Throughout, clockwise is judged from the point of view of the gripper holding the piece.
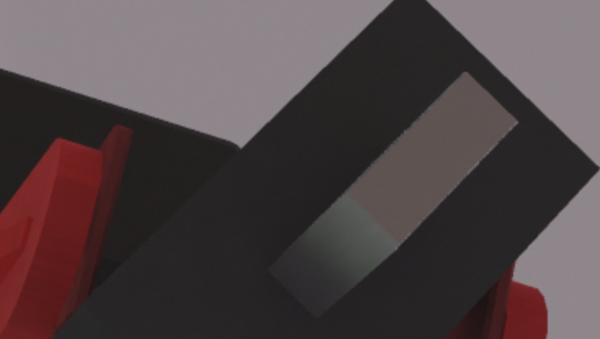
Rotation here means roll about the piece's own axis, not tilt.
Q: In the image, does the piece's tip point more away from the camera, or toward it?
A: Toward

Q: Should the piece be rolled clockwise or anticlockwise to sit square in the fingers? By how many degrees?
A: 29° clockwise
